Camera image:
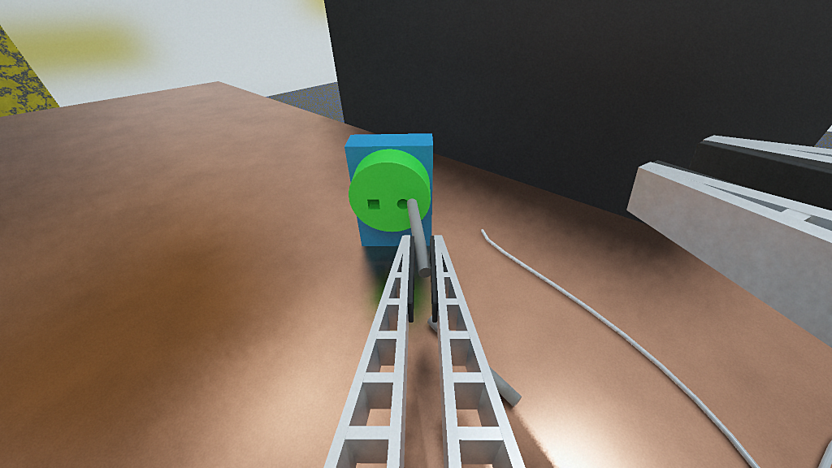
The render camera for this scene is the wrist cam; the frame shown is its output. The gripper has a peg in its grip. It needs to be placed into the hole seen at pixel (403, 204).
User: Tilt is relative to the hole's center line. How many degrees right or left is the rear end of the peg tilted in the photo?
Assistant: 7° right.
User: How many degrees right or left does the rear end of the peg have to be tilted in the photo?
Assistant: 7° left.
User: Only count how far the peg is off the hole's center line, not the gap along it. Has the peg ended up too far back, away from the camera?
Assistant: No
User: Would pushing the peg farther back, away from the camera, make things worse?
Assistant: No
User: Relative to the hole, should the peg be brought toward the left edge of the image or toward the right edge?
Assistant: It should be brought toward the left edge.
